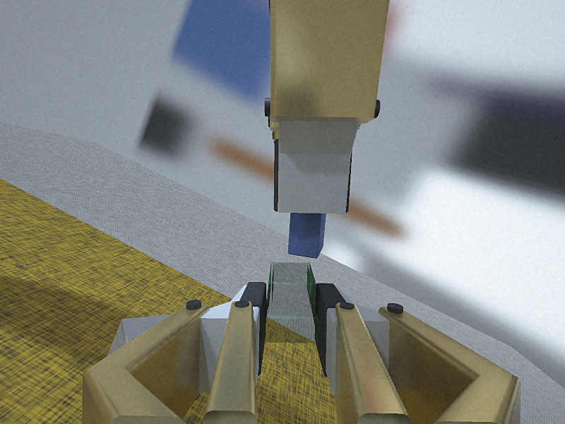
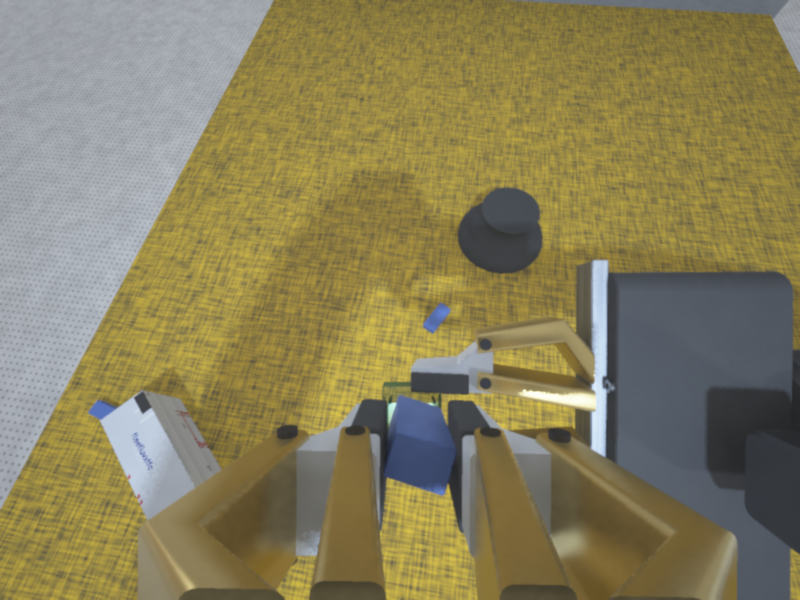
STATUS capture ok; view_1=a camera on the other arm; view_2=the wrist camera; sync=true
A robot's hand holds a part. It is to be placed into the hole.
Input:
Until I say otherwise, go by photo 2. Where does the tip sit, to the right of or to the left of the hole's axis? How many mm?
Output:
right, 1 mm
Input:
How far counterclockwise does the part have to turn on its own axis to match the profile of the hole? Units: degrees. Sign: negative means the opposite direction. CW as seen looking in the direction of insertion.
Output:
17
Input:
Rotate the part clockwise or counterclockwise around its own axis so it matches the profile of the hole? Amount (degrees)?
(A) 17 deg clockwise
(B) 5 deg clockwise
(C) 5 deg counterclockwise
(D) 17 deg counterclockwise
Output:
D
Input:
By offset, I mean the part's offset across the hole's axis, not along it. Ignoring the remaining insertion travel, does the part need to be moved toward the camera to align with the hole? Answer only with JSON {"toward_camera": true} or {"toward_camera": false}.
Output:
{"toward_camera": false}
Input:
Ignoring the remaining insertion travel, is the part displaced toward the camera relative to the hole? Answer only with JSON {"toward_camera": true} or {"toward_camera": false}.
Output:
{"toward_camera": true}
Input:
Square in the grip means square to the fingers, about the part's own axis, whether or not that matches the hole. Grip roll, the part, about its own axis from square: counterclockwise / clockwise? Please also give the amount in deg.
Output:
clockwise, 17 deg
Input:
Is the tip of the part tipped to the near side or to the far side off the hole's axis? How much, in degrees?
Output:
far side, 3 deg
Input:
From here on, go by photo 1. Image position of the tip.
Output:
(306, 250)
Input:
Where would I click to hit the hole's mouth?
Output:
(291, 272)
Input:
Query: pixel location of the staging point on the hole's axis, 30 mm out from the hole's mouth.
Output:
(292, 202)
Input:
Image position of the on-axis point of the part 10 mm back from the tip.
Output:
(308, 227)
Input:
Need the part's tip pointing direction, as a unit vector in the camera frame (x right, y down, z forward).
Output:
[-0.06, 0.98, 0.16]
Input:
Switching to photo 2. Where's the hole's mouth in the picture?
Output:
(412, 423)
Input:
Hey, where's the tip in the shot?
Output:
(415, 416)
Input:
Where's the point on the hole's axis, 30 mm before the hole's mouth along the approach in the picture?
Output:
(414, 459)
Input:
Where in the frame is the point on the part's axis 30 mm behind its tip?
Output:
(418, 449)
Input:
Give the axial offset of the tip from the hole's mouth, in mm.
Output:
10 mm
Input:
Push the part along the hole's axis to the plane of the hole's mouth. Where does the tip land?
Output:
(414, 408)
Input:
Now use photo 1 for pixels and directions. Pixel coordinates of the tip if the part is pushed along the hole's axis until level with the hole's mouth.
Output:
(305, 273)
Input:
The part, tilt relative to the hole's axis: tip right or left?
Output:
left
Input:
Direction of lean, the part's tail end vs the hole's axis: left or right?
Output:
right
